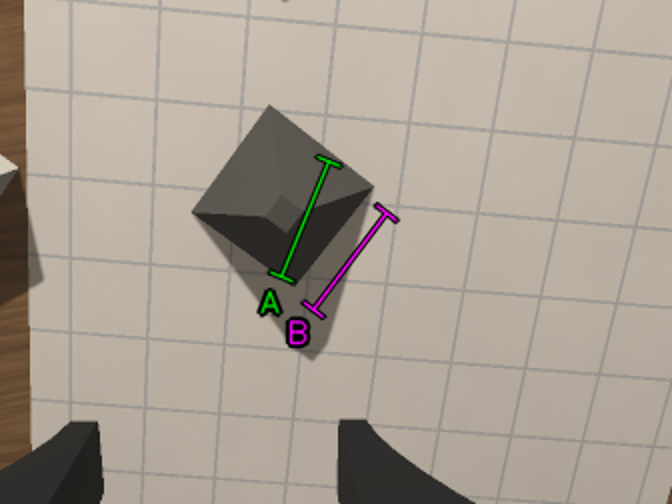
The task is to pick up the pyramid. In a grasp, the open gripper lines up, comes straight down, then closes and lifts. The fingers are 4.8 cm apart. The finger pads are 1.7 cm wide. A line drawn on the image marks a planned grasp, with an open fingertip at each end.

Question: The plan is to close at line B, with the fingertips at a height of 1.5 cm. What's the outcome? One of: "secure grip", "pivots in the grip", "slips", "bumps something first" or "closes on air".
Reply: closes on air
